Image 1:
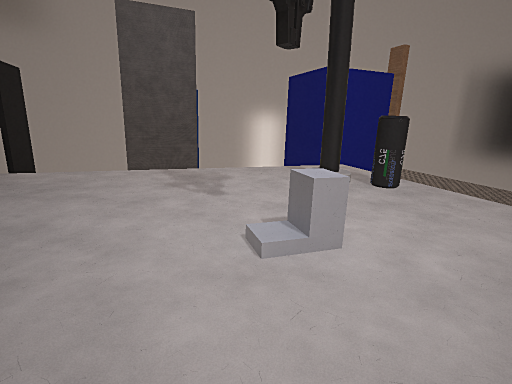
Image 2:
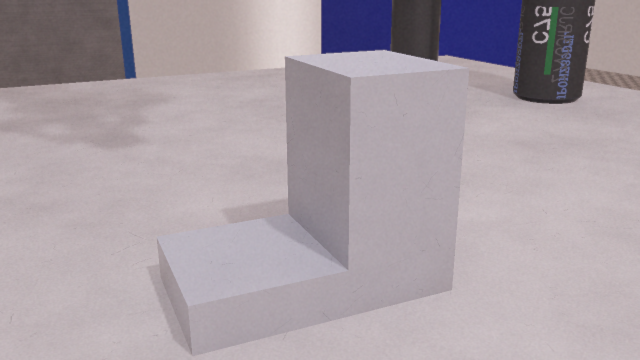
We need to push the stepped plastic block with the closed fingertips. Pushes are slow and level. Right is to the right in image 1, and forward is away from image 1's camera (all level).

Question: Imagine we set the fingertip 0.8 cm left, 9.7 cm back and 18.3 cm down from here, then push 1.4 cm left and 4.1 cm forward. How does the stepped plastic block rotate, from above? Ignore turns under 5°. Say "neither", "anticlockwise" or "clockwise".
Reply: clockwise
